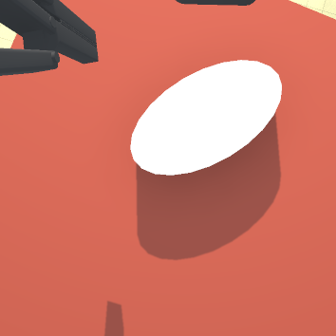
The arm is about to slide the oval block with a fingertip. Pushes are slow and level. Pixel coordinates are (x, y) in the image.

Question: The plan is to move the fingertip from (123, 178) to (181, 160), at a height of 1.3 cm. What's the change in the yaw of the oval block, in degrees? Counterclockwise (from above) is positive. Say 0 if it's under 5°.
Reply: 10
